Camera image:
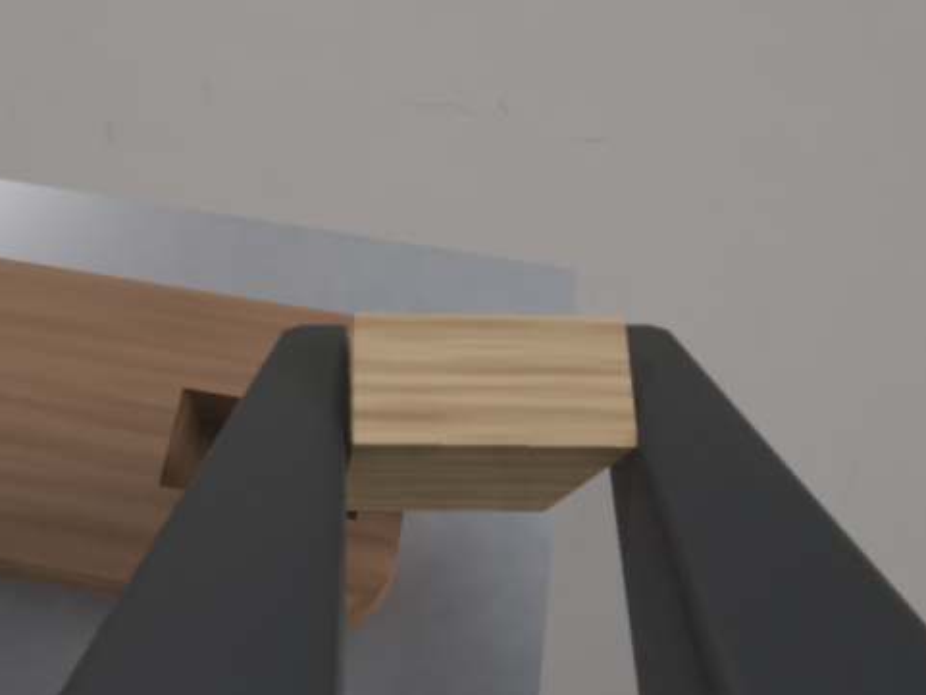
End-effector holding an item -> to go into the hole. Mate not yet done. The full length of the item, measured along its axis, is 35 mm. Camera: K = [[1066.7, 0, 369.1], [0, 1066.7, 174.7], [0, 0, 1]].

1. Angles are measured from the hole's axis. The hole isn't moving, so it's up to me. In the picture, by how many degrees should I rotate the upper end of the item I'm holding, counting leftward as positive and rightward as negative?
3.1°

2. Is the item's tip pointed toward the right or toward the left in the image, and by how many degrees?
Toward the left, 3.1°

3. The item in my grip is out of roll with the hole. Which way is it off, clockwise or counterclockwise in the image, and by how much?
Counterclockwise, by 9.6°.

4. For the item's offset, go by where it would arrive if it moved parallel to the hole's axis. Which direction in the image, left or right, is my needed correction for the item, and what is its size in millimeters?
Left, 19.5 mm

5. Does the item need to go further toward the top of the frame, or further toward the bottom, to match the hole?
Further toward the top
